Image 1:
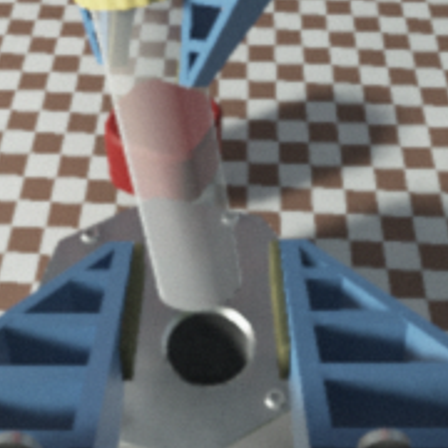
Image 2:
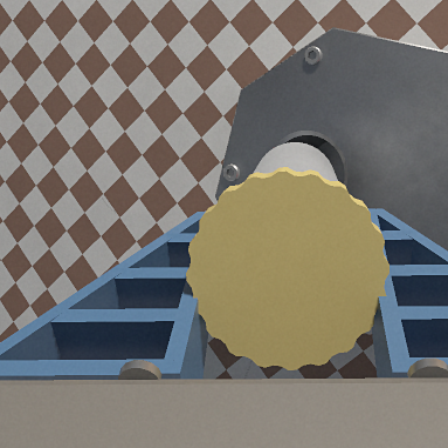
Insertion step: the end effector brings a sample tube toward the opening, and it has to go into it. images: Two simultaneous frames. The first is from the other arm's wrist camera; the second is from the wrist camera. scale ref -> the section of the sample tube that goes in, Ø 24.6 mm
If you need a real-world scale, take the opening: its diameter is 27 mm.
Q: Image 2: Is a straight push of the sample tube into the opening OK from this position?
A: No. Tilt the sample tube's tail end 8° up in the image and 19° away from the camera, pivoting on its tip. Shift the sample tube 2.3 mm up in the image and 5.2 mm away from the camera. Then slide it straight in.
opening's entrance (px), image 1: (208,345)
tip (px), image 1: (200,286)
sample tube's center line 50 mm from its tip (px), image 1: (170,139)
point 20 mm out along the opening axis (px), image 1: (209,310)
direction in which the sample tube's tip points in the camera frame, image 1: [0.17, 0.84, 0.51]
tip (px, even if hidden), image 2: (294,182)
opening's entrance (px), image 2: (305,174)
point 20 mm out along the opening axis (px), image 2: (284,176)
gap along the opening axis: 25.1 mm
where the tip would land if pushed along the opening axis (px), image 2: (320,179)
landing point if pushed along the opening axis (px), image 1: (199,331)
